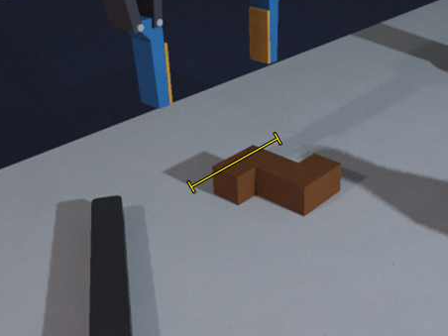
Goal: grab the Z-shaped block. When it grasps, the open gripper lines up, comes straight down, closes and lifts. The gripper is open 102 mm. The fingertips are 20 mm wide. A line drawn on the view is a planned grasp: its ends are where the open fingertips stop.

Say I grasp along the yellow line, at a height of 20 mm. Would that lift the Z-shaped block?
Yes
